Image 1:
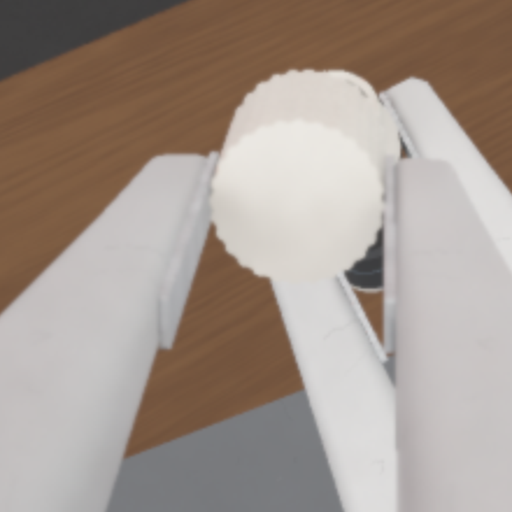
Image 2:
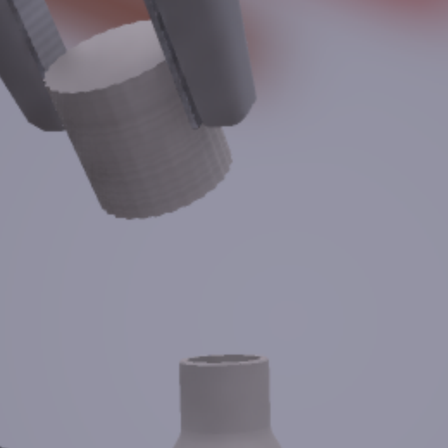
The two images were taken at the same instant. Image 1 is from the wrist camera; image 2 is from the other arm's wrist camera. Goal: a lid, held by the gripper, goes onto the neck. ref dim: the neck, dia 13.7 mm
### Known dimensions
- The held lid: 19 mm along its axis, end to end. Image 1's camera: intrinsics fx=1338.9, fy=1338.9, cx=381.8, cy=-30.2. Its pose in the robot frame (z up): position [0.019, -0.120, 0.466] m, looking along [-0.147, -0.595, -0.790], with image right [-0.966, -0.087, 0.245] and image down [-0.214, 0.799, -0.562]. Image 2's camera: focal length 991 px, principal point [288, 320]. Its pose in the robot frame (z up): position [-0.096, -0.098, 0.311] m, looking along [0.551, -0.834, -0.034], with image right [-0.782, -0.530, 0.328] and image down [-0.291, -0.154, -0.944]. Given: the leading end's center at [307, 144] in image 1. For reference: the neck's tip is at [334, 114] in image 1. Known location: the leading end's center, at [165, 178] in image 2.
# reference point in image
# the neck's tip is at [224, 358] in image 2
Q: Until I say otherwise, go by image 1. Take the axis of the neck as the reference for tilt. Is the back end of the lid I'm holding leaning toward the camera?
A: Yes.
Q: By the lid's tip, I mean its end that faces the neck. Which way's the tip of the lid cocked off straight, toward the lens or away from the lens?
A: Away
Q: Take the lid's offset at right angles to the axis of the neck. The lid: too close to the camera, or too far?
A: Too close
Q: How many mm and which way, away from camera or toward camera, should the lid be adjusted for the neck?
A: 11.6 mm away from the camera.
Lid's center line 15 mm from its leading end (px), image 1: [299, 190]
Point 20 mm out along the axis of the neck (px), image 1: [321, 67]
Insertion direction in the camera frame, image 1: [0.05, 0.41, 0.91]
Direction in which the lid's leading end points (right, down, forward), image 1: [0.00, -0.22, 0.97]
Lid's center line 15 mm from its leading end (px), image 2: [126, 81]
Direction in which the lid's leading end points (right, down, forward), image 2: [0.27, 0.75, 0.60]
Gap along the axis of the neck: 26.5 mm
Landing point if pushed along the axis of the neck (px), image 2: [171, 367]
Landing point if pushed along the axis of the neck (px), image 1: [326, 197]
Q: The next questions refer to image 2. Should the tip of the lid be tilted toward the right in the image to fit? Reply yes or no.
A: no
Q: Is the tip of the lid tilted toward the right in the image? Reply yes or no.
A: yes
